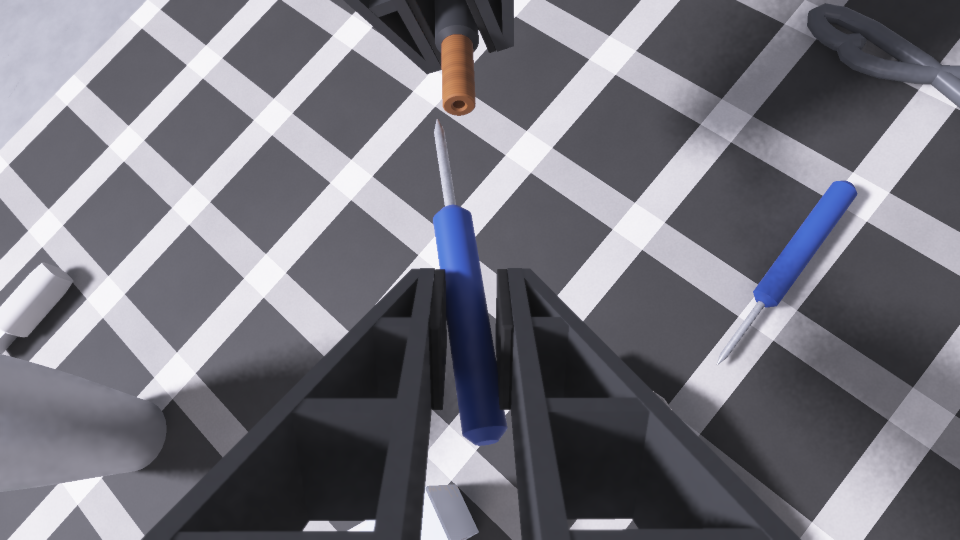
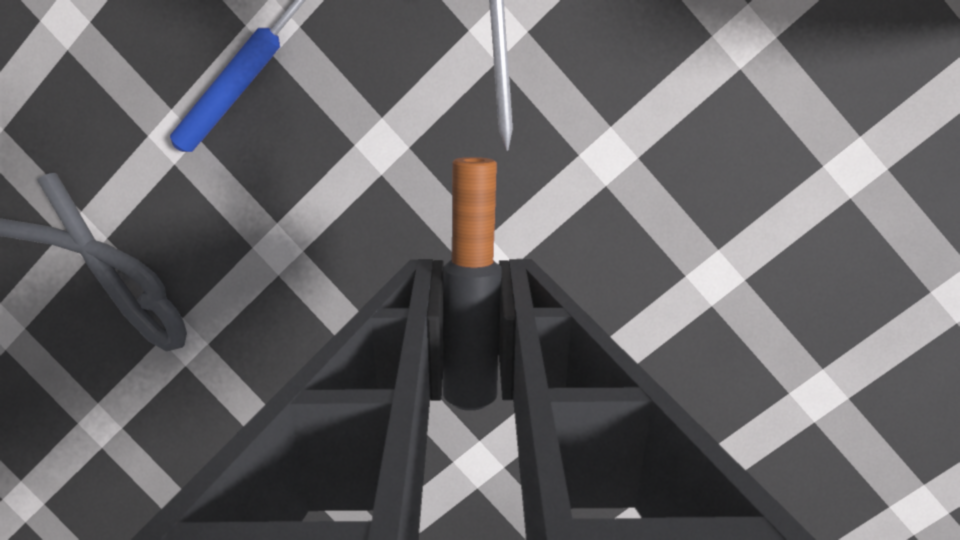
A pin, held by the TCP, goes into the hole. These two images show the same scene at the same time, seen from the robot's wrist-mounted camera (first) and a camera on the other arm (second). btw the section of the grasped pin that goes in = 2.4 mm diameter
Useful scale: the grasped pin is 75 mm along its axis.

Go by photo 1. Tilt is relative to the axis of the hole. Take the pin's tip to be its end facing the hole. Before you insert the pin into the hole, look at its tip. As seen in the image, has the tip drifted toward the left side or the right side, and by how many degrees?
The left side, 6 degrees
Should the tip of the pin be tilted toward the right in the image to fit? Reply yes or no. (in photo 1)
yes
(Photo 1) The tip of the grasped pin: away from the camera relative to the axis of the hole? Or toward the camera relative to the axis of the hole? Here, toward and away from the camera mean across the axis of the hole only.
Away
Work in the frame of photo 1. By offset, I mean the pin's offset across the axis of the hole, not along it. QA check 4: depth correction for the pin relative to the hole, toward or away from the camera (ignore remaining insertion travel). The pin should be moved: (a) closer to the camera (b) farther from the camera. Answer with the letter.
a
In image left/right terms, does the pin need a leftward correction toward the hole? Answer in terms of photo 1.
No
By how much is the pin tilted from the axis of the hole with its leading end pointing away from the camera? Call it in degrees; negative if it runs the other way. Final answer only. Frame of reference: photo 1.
0
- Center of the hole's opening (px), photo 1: [459, 106]
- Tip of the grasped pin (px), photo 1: [437, 119]
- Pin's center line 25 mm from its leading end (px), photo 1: [451, 210]
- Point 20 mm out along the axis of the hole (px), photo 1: [461, 178]
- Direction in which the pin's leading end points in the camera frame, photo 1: [-0.15, -0.89, 0.43]
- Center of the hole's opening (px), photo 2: [474, 160]
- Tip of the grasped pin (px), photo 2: [507, 150]
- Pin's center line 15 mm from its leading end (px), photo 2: [500, 59]
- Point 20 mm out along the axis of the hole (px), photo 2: [476, 38]
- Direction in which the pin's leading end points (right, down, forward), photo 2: [0.08, 0.96, 0.28]
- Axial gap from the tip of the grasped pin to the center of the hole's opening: 1.8 mm
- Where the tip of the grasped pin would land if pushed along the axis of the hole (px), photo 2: [506, 160]
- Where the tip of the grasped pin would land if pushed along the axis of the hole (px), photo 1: [437, 113]
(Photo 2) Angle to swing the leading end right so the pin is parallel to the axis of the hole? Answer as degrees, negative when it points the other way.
-6
